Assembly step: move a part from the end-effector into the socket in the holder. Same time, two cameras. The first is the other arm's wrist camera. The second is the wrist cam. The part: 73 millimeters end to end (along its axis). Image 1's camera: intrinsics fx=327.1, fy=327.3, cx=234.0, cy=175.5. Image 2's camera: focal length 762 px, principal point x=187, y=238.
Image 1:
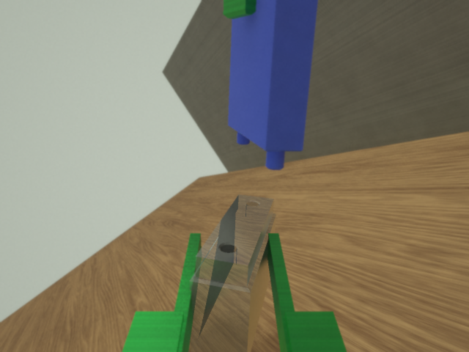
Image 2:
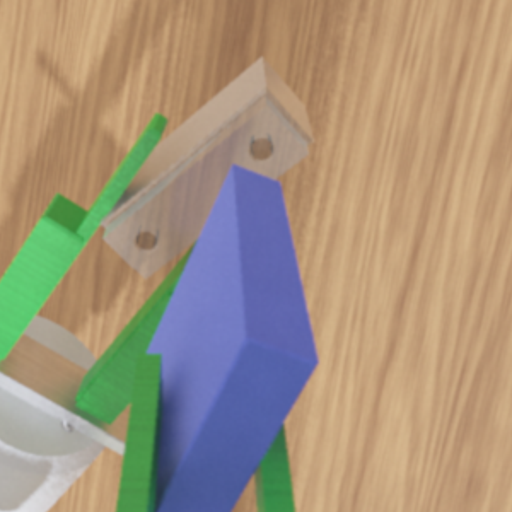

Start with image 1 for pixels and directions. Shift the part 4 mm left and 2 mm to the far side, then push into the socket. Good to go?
No. Twist the part 26° clockwise, as seen from its back end. Then make that move, and push it straight in.
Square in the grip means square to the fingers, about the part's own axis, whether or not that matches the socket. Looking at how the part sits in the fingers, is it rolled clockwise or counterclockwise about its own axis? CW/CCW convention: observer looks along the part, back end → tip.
Clockwise
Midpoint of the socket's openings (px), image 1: x=242, y=222
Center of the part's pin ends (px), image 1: x=256, y=154
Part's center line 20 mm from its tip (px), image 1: x=259, y=98
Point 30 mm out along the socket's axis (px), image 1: x=245, y=148
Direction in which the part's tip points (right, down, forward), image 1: [-0.04, 0.96, 0.27]
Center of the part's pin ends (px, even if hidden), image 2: x=207, y=262
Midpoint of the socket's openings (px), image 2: x=202, y=197
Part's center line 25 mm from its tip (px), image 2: x=207, y=319
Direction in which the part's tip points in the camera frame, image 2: [0.03, -0.45, 0.89]
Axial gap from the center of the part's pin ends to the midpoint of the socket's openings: 28 mm
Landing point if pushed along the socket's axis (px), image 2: x=210, y=210
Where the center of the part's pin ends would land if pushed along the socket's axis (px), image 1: x=252, y=224
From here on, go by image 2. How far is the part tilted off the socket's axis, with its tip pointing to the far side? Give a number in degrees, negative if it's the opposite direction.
1
